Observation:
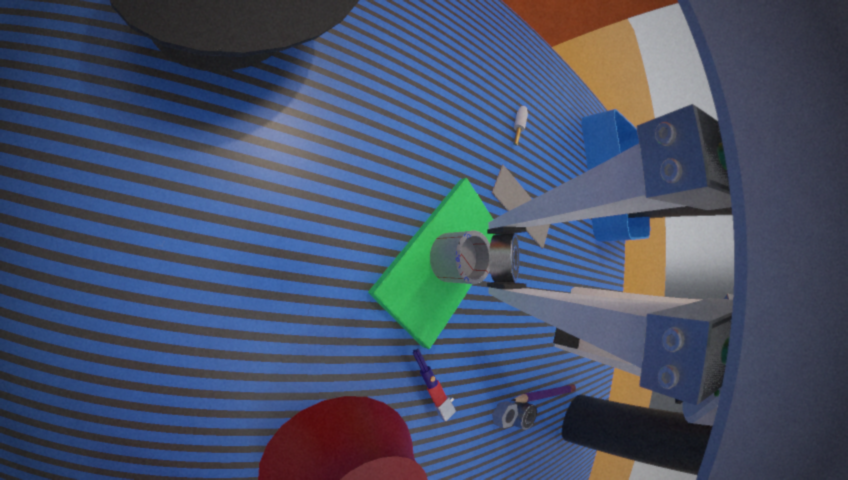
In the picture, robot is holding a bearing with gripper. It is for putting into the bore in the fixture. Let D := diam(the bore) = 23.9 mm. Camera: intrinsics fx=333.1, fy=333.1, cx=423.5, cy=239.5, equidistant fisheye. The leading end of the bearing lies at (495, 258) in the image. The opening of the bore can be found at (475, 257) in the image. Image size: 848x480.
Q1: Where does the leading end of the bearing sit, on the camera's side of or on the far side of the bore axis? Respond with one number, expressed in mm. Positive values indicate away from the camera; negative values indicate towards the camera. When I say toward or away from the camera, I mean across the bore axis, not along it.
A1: -7.4
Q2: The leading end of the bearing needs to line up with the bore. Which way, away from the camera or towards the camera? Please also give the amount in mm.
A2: away, 7.4 mm
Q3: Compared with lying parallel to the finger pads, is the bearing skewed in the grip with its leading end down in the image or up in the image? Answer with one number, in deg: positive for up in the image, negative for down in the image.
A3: 0
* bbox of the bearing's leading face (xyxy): [489, 234, 500, 281]
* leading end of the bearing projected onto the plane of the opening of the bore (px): (466, 258)
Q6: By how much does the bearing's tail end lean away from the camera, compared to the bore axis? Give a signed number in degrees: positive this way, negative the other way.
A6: 26
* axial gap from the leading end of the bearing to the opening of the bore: 20.1 mm
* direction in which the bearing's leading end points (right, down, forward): [-0.90, 0.03, 0.43]
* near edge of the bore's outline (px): (460, 257)
